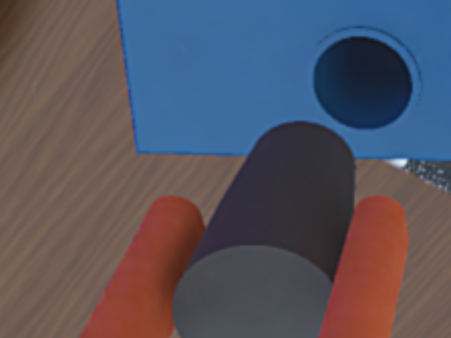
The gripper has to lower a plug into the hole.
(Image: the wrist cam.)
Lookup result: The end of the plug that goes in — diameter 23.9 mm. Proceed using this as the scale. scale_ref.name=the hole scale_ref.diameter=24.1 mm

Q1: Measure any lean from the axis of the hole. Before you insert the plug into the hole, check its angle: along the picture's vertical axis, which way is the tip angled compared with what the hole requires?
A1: Up
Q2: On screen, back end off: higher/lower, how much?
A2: Lower, 5°
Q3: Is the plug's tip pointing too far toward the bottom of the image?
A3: No
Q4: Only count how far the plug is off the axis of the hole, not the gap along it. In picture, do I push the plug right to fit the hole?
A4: Yes
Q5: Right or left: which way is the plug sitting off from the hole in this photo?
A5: left
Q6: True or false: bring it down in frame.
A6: False
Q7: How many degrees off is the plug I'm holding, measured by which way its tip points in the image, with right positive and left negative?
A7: -6°
